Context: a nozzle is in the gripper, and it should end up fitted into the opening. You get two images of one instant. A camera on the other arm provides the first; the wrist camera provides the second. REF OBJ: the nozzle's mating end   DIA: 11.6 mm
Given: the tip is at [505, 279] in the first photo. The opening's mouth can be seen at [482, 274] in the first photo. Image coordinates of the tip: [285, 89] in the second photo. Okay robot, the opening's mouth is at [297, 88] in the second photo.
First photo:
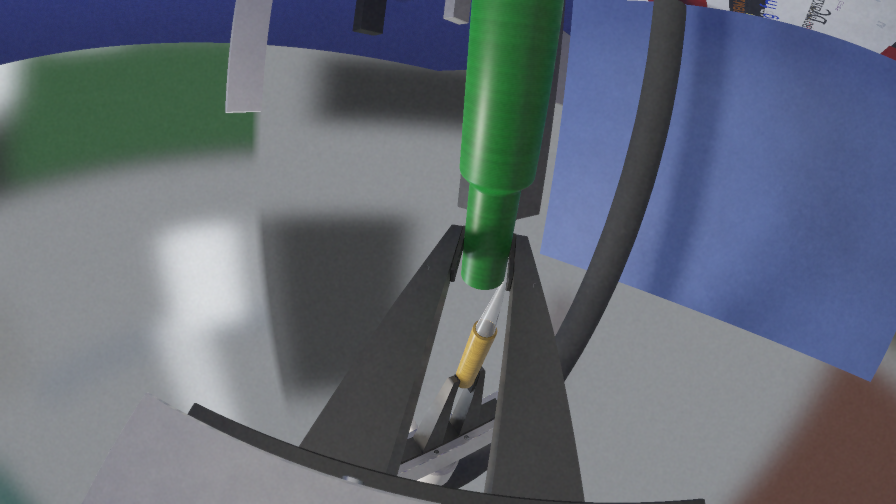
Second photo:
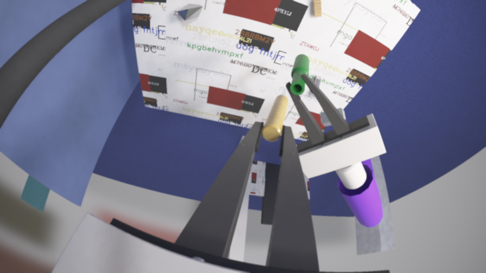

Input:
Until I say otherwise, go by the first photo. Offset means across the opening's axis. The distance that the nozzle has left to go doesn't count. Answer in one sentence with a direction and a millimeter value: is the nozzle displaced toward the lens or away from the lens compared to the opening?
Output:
It is displaced 10 mm away from the lens.
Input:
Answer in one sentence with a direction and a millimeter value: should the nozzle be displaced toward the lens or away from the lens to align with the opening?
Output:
It should be displaced 10 mm toward the lens.
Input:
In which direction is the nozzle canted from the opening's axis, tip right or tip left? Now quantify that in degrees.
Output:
right, 6 degrees
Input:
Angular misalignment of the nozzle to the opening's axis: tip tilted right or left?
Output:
right
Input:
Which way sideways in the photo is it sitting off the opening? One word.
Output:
right
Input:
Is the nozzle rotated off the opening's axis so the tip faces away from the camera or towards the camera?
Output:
towards
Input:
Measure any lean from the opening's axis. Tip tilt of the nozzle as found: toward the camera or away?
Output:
As found, the tip is tilted 6° toward the camera.
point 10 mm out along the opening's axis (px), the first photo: [480, 290]
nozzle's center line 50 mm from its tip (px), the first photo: [483, 333]
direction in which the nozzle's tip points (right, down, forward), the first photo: [0.15, -0.67, -0.72]
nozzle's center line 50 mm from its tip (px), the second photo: [281, 102]
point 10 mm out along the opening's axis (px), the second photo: [296, 91]
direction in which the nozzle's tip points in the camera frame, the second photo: [0.27, -0.51, 0.82]
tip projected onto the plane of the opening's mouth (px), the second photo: [286, 86]
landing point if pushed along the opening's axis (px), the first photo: [508, 264]
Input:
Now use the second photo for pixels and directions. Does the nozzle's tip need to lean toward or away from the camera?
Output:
It needs to lean toward the camera.
